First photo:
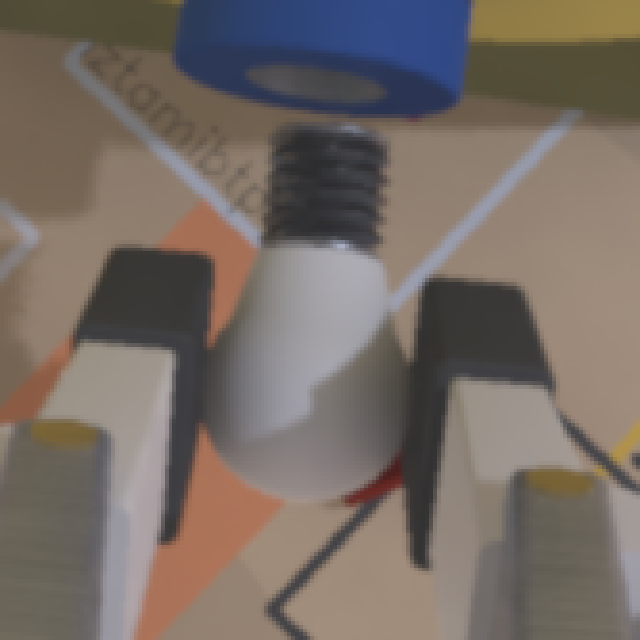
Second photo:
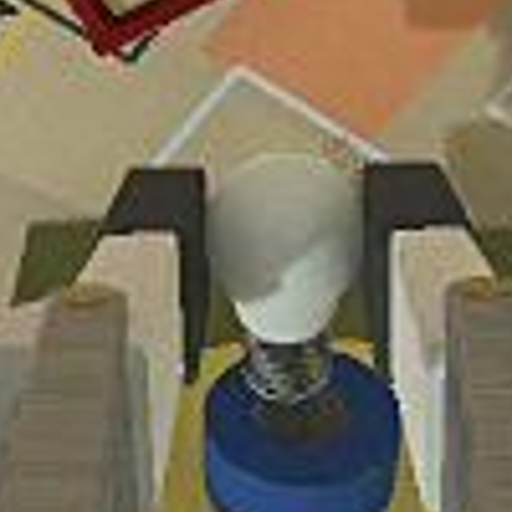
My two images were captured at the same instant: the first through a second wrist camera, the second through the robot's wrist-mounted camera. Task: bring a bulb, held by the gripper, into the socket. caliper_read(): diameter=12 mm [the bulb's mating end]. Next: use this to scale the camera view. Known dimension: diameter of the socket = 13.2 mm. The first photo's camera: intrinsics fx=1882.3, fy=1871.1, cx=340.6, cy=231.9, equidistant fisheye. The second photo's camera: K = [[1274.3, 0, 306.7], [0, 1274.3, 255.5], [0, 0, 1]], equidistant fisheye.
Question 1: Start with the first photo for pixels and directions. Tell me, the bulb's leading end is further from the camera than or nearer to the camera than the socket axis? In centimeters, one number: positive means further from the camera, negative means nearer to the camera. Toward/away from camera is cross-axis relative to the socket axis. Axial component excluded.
+0.4
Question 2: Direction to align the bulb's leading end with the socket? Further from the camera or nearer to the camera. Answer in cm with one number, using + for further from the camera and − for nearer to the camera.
-0.4
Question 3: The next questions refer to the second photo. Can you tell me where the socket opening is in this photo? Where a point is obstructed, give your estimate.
x=302, y=412
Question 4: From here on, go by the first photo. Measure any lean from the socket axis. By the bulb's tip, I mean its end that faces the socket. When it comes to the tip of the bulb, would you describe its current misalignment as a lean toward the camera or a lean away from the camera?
Away
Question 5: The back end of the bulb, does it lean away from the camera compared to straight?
No
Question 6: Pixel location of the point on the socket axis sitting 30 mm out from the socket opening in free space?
x=270, y=402
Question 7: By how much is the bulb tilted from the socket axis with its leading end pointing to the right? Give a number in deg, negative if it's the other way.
-2
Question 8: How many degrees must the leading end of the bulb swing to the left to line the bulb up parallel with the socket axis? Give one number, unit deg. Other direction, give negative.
-2
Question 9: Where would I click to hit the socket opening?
x=316, y=84
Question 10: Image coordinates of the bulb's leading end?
x=331, y=137
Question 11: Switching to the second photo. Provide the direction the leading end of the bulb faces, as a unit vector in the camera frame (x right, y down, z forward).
[0.00, 0.72, 0.69]
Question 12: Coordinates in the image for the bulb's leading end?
x=287, y=370
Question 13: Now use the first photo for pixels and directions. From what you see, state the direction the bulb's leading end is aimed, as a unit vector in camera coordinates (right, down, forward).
[0.09, -0.97, 0.22]
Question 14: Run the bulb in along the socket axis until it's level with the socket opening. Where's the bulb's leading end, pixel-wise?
x=337, y=96
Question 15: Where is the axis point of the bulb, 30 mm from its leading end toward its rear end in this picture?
x=300, y=451
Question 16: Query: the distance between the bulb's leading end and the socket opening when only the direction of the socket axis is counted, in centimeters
0.4 cm
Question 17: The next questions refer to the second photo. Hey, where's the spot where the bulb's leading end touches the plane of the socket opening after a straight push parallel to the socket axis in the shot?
x=286, y=391
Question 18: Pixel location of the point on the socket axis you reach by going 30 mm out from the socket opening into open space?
x=311, y=237
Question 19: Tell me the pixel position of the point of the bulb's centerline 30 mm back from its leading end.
x=284, y=201
